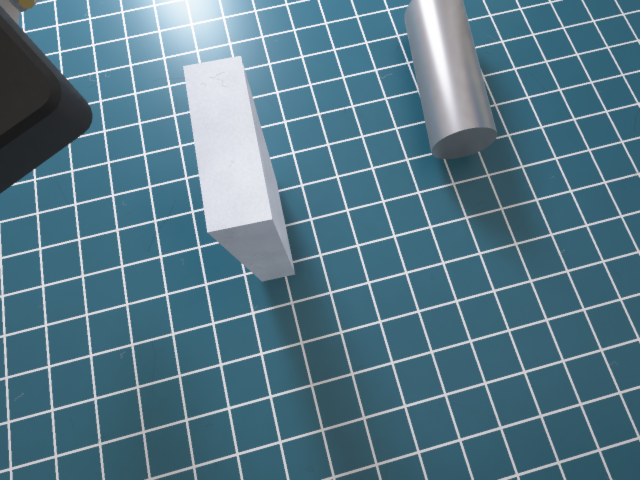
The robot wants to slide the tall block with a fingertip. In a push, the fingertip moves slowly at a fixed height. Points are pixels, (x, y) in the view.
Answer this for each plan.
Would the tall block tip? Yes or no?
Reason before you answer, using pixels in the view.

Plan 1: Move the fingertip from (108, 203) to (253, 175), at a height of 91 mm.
Center of mass: (254, 198)
The push is 91 mm up, and the edge of the base is 10 mm past the center of mass.
Tipping takes table friction over about 0.1, and most tables have more.
Answer: Yes
